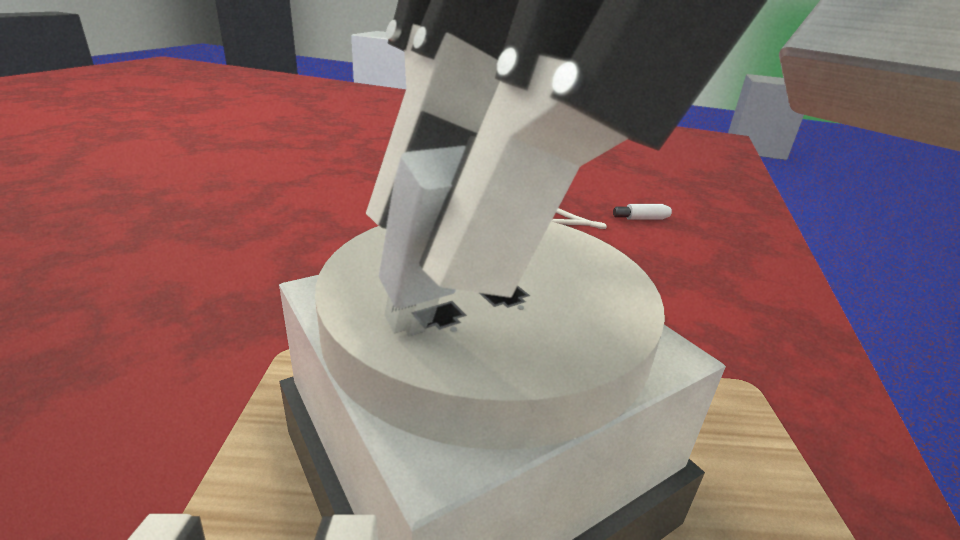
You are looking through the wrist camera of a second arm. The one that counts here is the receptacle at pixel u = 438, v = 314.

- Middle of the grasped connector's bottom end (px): (408, 319)
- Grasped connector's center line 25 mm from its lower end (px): (423, 258)
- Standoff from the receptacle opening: 0.20 cm
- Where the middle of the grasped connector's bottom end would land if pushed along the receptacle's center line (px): (408, 324)
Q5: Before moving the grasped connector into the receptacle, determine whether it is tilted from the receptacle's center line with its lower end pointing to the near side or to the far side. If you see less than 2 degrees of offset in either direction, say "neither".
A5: Far side
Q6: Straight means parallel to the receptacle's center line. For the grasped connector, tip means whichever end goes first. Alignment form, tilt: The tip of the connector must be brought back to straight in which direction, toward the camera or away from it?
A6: The tip must be brought back 18° toward the camera.
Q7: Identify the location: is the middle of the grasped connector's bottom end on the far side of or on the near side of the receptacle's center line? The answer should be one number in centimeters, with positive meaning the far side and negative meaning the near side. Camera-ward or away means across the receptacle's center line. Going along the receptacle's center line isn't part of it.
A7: -0.51
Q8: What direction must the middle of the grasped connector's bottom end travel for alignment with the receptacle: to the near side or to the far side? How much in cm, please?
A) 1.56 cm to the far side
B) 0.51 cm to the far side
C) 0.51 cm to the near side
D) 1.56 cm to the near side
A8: B
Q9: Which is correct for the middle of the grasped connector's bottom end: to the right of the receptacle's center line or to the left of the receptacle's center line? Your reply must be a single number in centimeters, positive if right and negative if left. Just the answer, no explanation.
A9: -0.86
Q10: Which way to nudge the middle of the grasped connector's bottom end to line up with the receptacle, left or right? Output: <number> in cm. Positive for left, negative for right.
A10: -0.86
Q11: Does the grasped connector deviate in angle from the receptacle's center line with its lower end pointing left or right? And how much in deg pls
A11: 9 degrees left
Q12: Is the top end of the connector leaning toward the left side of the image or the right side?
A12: Right side
